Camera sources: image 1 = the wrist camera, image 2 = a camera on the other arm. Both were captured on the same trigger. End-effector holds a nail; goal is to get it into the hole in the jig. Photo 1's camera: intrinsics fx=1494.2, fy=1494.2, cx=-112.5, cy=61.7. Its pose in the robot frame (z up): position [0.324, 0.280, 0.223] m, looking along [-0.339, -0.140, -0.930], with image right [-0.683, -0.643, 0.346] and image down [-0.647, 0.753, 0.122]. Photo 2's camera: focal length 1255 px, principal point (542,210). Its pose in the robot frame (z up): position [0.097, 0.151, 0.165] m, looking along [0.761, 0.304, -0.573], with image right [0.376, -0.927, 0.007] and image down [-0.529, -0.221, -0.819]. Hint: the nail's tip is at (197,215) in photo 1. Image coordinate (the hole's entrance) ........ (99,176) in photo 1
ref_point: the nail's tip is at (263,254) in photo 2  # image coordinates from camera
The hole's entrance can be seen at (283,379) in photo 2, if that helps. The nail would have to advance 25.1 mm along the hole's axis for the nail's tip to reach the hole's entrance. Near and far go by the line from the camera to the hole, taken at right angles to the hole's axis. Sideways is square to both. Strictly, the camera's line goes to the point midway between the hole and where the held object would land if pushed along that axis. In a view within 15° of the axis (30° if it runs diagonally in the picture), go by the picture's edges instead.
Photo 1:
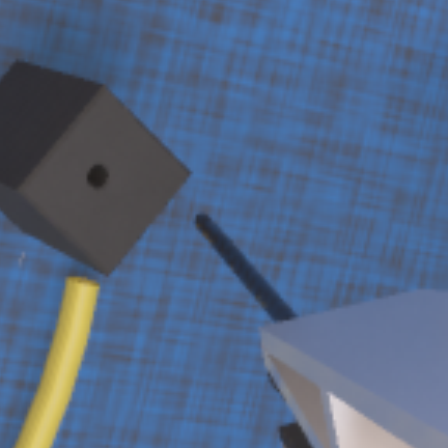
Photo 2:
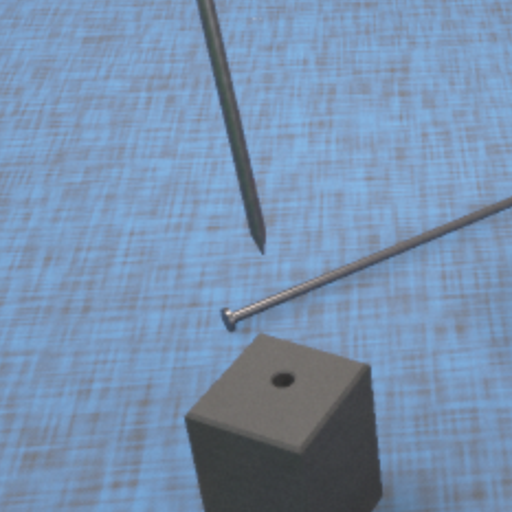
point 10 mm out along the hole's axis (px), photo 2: (275,329)
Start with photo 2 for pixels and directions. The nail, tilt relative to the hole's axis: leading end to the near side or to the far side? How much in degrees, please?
19° to the near side
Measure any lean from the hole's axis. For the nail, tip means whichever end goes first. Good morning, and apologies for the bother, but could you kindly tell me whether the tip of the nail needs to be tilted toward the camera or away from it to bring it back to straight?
Away
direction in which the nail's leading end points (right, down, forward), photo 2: [0.14, 0.94, 0.31]
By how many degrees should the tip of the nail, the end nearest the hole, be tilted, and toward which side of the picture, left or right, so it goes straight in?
4° to the left
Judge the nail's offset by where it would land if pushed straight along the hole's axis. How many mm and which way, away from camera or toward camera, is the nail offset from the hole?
1.2 mm toward the camera.
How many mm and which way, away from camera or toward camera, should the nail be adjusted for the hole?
1.2 mm away from the camera.
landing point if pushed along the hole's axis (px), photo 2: (282,384)
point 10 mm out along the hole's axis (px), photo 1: (132,190)
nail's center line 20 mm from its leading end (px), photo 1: (235,260)
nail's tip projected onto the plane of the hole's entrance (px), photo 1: (106,178)
